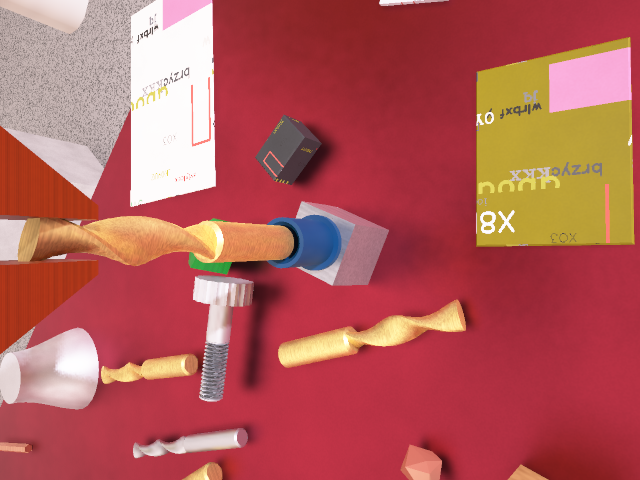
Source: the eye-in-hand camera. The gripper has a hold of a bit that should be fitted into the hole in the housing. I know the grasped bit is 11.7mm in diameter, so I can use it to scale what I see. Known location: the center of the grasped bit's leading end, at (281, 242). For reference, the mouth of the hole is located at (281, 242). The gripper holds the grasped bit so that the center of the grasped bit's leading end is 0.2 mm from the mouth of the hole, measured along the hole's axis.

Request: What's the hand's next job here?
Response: It's lined up and straight, so slide it straight in.
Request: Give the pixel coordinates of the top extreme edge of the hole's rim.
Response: (281, 225)
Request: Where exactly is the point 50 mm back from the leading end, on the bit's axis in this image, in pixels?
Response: (174, 241)
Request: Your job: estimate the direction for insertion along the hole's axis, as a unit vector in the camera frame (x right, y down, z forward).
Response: [0.47, 0.00, 0.88]
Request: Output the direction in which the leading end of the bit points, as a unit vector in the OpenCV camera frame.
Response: [0.47, 0.01, 0.88]
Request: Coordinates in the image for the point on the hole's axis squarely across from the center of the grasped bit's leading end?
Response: (281, 242)
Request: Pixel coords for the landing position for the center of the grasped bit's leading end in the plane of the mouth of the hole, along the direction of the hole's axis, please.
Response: (281, 242)
